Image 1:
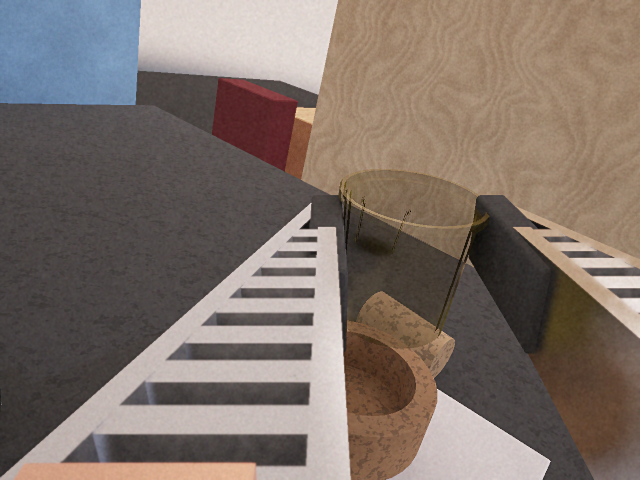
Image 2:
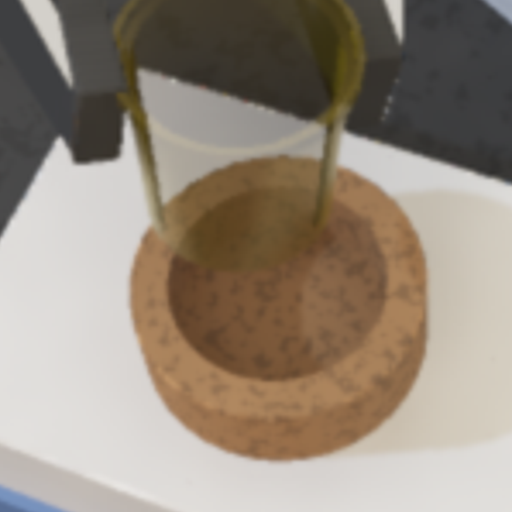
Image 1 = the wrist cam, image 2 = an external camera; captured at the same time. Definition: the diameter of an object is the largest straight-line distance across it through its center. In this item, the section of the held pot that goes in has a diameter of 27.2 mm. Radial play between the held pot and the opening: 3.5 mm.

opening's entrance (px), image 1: [355, 368]
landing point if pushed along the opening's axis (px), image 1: [367, 379]
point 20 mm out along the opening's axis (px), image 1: [373, 308]

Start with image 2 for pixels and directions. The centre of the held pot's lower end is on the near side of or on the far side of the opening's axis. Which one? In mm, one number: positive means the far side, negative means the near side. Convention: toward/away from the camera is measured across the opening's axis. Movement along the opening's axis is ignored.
+3.3

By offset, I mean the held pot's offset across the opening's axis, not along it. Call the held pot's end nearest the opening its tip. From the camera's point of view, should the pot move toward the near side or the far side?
Toward the near side.
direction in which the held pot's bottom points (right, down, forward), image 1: [-0.12, 0.88, 0.45]
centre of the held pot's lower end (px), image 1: [388, 312]
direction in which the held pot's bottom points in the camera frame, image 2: [-0.01, 0.57, 0.82]
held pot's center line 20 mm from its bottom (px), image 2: [237, 108]
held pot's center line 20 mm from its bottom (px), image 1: [403, 242]

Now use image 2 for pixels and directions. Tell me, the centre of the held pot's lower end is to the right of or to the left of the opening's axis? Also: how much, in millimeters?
3.4 mm left

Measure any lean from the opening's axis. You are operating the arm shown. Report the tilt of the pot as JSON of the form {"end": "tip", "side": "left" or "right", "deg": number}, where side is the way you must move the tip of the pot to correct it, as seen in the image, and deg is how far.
{"end": "tip", "side": "right", "deg": 5}

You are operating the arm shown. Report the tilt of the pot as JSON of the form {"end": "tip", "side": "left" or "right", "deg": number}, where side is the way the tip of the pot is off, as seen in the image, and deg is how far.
{"end": "tip", "side": "left", "deg": 5}

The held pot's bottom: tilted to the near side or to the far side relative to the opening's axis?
near side

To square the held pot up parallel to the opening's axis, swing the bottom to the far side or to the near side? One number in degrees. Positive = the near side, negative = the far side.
-3
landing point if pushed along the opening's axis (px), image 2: [252, 266]
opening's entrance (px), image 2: [277, 280]
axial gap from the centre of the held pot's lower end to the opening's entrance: 21.7 mm
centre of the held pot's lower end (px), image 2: [239, 193]
